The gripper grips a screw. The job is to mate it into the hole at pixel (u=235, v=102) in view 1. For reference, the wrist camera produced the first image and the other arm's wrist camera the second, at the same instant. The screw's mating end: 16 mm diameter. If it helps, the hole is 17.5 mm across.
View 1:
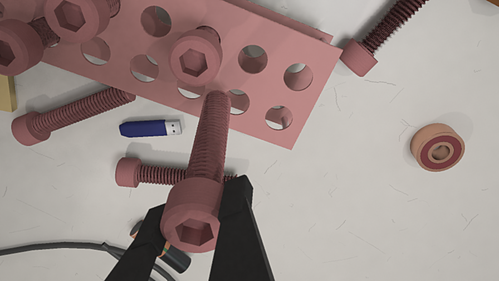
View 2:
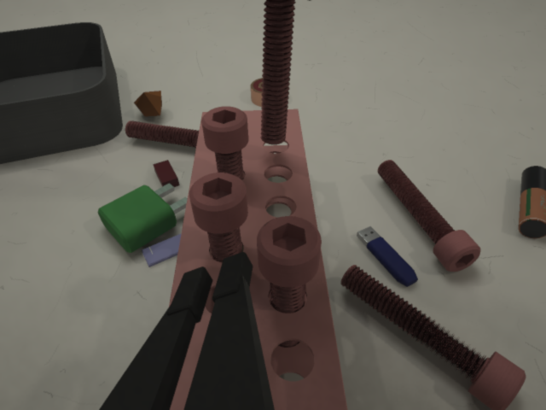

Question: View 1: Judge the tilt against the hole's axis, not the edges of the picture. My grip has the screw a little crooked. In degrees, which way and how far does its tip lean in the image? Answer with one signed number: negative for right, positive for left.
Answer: 2°

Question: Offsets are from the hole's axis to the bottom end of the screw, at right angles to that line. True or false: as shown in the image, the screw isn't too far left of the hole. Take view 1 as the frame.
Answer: False

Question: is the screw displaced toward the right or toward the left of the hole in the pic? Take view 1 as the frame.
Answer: toward the left

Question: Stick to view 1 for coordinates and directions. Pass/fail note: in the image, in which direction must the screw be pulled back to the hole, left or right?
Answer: Right

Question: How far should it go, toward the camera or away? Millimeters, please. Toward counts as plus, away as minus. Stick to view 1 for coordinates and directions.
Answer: -3.7 mm

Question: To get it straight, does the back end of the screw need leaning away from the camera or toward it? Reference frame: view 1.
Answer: Toward the camera

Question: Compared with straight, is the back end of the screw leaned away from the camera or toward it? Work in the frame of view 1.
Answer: Away from the camera
